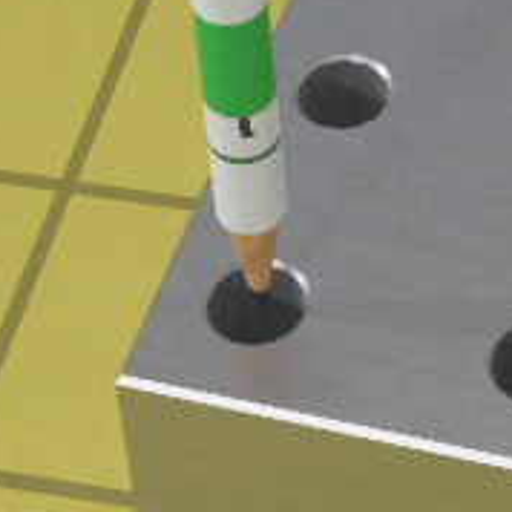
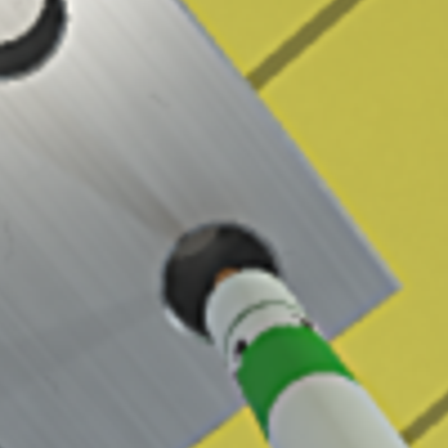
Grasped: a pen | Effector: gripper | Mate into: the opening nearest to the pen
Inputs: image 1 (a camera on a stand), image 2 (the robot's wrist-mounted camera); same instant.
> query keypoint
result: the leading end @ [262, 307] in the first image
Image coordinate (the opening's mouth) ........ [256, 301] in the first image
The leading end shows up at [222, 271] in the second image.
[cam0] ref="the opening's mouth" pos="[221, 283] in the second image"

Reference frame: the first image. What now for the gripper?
It's lined up and straight, so push it straight in.
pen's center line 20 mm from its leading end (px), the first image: [249, 190]
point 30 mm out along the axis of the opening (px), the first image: [237, 123]
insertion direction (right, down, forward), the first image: [0.02, 0.79, 0.61]
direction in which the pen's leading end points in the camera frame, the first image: [0.02, 0.79, 0.61]
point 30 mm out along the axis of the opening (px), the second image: [273, 366]
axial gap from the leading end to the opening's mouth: 0.2 mm
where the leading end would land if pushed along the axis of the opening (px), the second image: [222, 271]
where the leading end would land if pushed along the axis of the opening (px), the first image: [262, 308]
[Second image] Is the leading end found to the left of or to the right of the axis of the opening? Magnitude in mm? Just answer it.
0.0 mm
